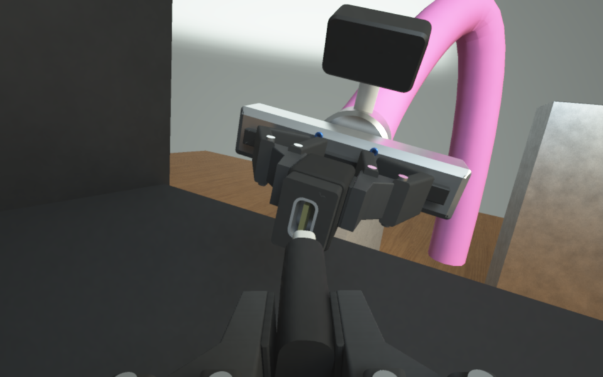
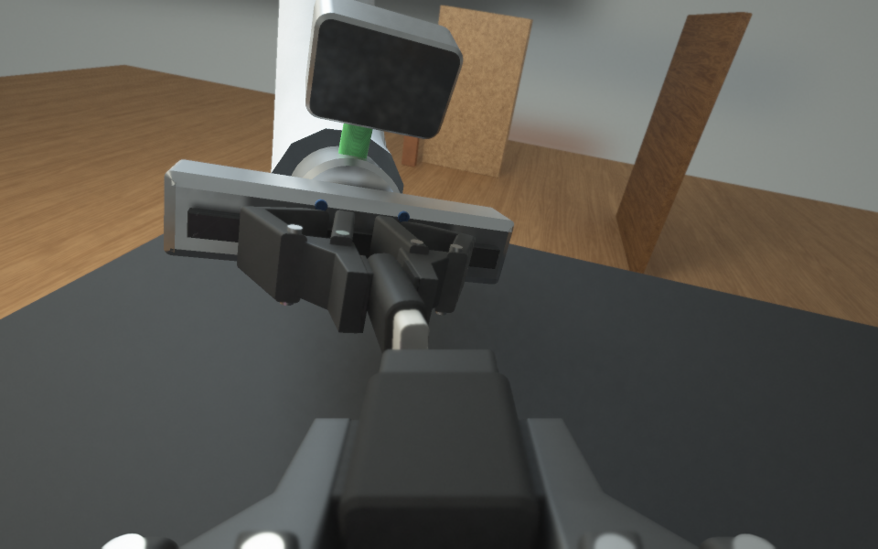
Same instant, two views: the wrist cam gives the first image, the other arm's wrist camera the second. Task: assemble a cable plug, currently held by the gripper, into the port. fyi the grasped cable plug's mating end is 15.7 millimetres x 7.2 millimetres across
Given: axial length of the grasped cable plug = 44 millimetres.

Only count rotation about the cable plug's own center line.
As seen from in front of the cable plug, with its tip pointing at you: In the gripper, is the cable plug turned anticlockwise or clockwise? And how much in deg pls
8.0° anticlockwise
